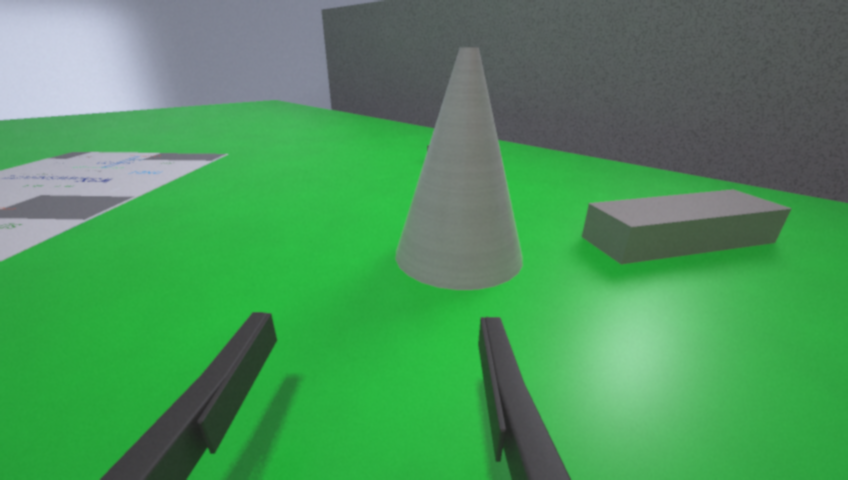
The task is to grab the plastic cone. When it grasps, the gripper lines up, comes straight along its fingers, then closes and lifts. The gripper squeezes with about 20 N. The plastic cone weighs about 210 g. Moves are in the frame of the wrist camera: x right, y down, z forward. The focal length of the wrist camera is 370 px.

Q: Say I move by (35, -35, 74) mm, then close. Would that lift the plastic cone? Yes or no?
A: No

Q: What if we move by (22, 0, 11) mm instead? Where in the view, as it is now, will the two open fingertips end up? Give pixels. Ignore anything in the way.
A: (346, 319) and (535, 323)

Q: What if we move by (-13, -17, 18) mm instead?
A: (259, 271) and (436, 274)

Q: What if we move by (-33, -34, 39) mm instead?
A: (235, 228) and (390, 230)
